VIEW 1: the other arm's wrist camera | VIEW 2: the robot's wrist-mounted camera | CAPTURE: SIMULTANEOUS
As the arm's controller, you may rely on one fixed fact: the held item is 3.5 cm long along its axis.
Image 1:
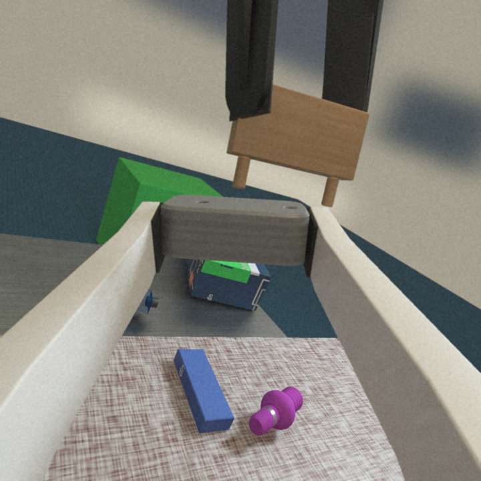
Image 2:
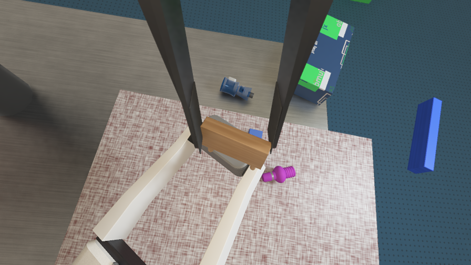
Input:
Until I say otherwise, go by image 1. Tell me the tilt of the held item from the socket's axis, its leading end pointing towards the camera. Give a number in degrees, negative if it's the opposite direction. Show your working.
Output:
If it were straight, the held item would be seen about 81° from end-on
It's seen about 90° from end-on
Its rear end leans 90 - 81 = 9° away from the camera, so its leading end points towards the camera
Answer: 9
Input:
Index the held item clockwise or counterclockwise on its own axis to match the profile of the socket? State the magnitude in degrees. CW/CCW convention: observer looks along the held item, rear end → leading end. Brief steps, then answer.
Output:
Across its leading end, its midline runs from [232, 187] to [331, 207]
Matched to the socket, that would run from [231, 186] to [337, 208]
So it's rolled about 18° counterclockwise
Answer: clockwise, 18 degrees
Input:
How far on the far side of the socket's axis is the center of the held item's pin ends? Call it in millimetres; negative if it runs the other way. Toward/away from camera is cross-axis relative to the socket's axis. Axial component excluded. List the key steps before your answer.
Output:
Image 1: leading end at [284, 197], socket at [246, 204]
Image 2: leading end at [231, 158], socket at [227, 142]
Let g be the gap along the axis, d the offset away from image 1's camera, and s the offset to the right in image 1
s ≈ 14.1 mm
In image 1 it looks 3.2 mm out along the axis: 0.98 g + 0.18 d - 0.01 s = 3.2
In image 2 it looks -0.5 mm across the axis (right is positive): 0.82 d + 0.58 s = -0.5
Solving: g = 5.4 mm, d = -10.6 mm
Answer: -10.6
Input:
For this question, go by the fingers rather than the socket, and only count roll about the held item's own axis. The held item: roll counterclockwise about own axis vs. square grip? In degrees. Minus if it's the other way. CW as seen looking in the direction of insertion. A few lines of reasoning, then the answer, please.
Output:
Across its leading end, its midline runs from [232, 187] to [331, 207]
Square in the fingers, that would run from [242, 188] to [318, 205]
So it's rolled about 23° clockwise
Answer: -23
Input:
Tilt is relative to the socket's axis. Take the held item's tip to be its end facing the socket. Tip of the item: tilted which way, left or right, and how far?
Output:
8° to the left
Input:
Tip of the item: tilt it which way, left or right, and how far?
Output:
8° to the right
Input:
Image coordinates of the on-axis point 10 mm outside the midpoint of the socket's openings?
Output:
[247, 179]
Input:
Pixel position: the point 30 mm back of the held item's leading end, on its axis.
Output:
[302, 112]
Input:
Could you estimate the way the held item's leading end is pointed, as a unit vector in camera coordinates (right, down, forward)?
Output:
[-0.20, 0.97, 0.14]
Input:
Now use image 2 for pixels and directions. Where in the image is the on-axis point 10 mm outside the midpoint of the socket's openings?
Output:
[226, 136]
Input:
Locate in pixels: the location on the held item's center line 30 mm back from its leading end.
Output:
[235, 138]
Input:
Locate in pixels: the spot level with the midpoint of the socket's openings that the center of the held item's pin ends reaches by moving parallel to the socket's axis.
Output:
[232, 161]
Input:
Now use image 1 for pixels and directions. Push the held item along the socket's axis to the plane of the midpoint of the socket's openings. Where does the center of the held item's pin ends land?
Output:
[282, 212]
